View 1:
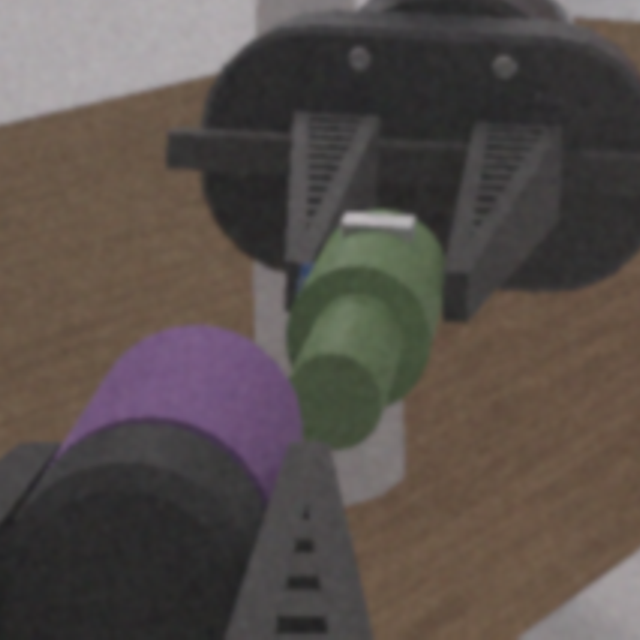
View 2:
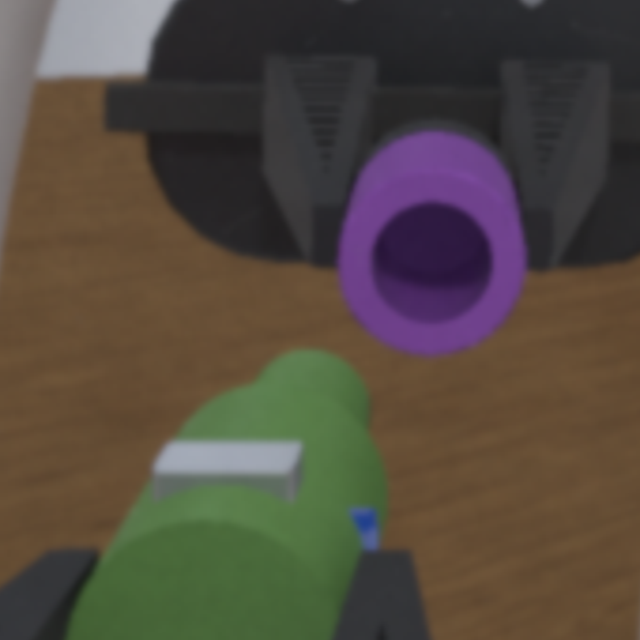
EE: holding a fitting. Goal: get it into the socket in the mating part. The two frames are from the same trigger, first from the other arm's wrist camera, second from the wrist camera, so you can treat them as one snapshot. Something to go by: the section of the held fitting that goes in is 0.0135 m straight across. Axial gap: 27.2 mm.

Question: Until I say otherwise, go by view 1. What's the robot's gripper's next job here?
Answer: Tilt the fitting's tail end 4 deg left, pivoting on its tip. Move the fitting 14.7 mm left and 4.4 mm towards the camera. Then push it straight in.
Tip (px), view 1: (333, 402)
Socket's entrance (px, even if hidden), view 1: (197, 429)
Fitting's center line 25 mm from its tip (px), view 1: (360, 333)
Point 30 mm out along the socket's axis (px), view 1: (240, 329)
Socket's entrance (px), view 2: (431, 262)
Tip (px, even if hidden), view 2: (310, 409)
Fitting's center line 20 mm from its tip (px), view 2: (278, 486)
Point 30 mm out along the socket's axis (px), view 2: (429, 340)
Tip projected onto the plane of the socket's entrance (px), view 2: (328, 329)
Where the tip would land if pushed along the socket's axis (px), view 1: (310, 506)
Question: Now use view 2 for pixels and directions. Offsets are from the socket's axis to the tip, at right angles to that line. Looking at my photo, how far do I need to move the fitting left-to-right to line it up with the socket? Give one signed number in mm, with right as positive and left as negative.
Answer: +11.7 mm
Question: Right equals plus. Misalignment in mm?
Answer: -11.7 mm
